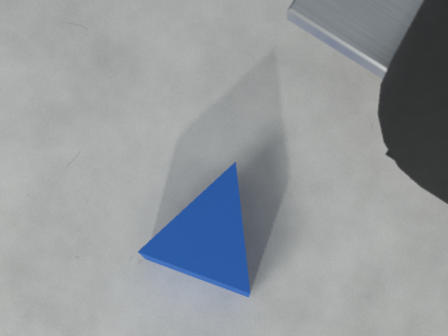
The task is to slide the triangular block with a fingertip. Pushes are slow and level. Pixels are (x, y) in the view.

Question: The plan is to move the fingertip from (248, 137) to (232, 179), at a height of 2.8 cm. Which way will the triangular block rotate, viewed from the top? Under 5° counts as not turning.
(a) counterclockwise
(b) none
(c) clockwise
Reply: b
